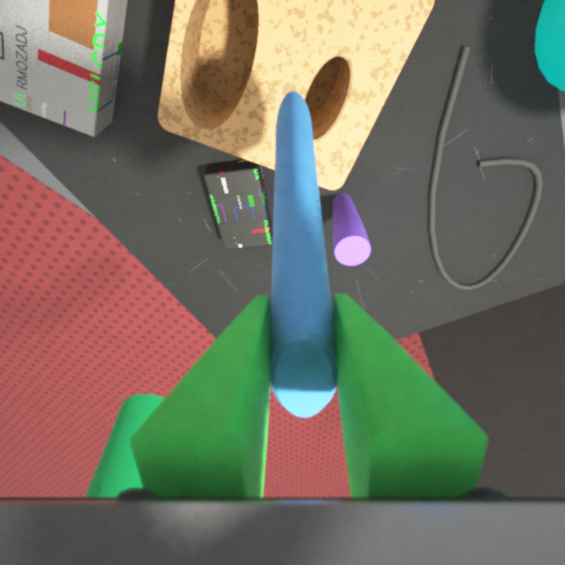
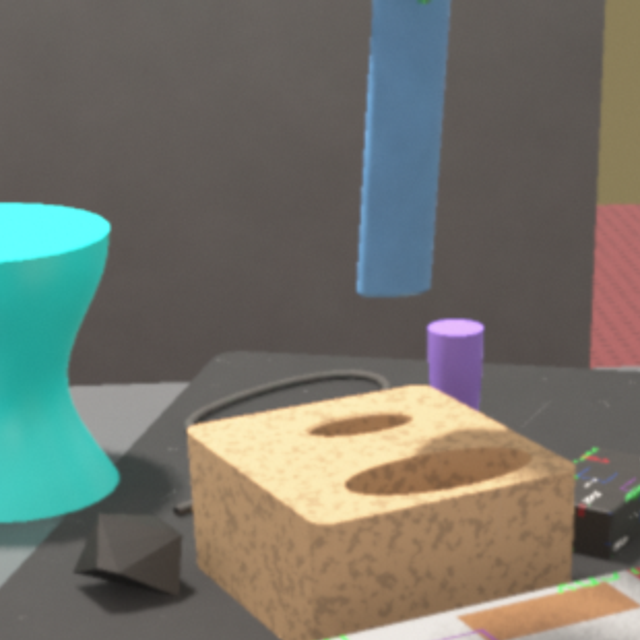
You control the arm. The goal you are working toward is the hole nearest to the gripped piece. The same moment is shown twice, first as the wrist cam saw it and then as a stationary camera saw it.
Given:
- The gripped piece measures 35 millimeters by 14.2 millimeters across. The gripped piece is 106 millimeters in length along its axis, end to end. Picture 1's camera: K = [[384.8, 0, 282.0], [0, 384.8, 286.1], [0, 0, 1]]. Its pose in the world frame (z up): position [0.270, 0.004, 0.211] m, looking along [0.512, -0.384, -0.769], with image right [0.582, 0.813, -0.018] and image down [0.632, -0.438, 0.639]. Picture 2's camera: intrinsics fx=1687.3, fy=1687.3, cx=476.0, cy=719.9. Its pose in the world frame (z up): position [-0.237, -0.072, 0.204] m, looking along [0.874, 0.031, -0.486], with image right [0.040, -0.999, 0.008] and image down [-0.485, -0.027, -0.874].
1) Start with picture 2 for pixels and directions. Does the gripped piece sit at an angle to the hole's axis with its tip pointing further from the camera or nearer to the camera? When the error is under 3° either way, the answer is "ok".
nearer
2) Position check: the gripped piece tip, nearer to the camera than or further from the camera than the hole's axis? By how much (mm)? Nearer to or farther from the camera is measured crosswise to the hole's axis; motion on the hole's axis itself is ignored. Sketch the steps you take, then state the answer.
Picture 2: tip at x=394, y=293, hole at x=361, y=423
Picture 1: tip at x=294, y=136, hole at x=324, y=101
Let g be the gap along the axis, d the offset away from picture 2's camera, and s the offset to the right in picture 2
s ≈ 11.9 mm
In picture 2 it looks 41.9 mm out along the axis: 0.95 g + 0.33 d = 41.9
In picture 1 it looks 8.3 mm out along the axis: 0.26 g + 0.89 d + 0.37 s = 8.3
Solving: g = 47.4 mm, d = -9.5 mm
=> nearer, 9.5 mm
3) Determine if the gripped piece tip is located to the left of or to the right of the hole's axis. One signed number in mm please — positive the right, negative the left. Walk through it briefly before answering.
Tip at x=394, y=293, hole at x=361, y=423
Gap along the axis ≈ 47.6 mm
Pushed straight in, it lands at x=396, y=432
Its miss has a component of 34.6 px to the right
Scale that way ≈ 2.91 px/mm
Offset = 34.6 / 2.91 = 11.9 mm
=> 11.9
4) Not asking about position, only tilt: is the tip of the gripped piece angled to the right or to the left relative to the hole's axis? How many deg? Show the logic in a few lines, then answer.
Tip at x=394, y=293
50 mm back along its center line: x=404, y=132
If it were straight, that would be at x=391, y=133
The difference has a component of 12.9 px to the right
At about 3.18 px/mm, that's 12.9 / 3.18 = 4.1 mm
Its tail end leans asin(4.1 / 50) = 5° that way, so its tip points to the left
=> left, 5°
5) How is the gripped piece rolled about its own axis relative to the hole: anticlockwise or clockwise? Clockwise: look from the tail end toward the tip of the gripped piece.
anticlockwise
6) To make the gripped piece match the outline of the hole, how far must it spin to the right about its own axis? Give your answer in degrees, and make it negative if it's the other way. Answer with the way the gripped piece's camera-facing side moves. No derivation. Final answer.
-23
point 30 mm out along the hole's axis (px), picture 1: x=329, y=120
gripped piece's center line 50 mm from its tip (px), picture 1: x=297, y=215
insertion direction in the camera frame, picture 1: [0.02, -0.64, 0.77]
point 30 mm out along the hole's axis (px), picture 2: x=359, y=338
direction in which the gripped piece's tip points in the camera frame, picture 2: [-0.08, 0.92, 0.37]
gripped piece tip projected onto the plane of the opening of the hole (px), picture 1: x=293, y=103
